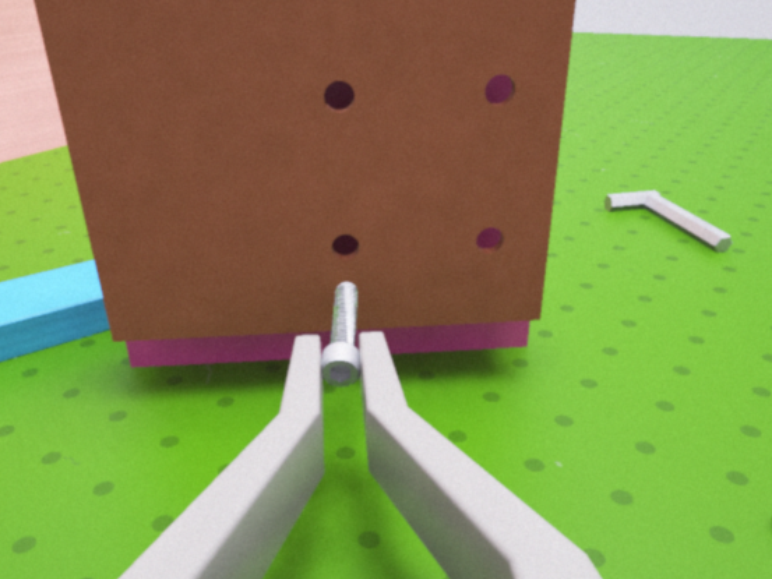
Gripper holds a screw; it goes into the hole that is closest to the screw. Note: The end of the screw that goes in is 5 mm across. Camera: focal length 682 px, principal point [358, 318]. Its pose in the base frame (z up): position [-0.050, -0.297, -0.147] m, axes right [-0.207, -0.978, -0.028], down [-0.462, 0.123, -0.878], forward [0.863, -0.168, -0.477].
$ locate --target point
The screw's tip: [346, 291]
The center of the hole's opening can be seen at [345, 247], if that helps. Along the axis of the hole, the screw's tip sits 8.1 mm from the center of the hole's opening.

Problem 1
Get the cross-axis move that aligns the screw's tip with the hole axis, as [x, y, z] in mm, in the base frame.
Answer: [0.0, -0.3, 7.3]

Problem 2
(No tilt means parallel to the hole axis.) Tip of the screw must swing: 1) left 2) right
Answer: 1

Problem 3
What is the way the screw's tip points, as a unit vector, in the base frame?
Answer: [0.96, -0.24, 0.12]

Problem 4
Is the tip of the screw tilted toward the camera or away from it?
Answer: toward

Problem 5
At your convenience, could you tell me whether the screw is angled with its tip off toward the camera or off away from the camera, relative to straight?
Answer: Toward

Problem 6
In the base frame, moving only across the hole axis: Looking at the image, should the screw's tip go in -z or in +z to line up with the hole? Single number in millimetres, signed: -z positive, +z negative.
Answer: -7.3

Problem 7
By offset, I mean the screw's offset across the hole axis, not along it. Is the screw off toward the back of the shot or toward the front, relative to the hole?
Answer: Toward the back

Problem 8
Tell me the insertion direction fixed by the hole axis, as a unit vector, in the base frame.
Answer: [0.99, -0.15, 0.00]

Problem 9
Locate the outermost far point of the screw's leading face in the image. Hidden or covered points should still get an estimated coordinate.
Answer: [347, 300]

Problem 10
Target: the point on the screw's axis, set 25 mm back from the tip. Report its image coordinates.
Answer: [341, 362]

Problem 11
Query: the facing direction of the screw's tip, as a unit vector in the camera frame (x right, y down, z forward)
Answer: [0.03, -0.58, 0.81]

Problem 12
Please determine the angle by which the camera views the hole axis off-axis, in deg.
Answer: 23°

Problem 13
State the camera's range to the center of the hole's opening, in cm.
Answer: 15.7 cm

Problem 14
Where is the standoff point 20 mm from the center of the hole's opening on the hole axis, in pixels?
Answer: [349, 285]

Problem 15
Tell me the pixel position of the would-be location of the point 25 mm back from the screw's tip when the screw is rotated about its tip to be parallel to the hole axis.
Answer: [351, 348]

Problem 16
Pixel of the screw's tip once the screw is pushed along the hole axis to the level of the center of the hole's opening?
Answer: [345, 276]
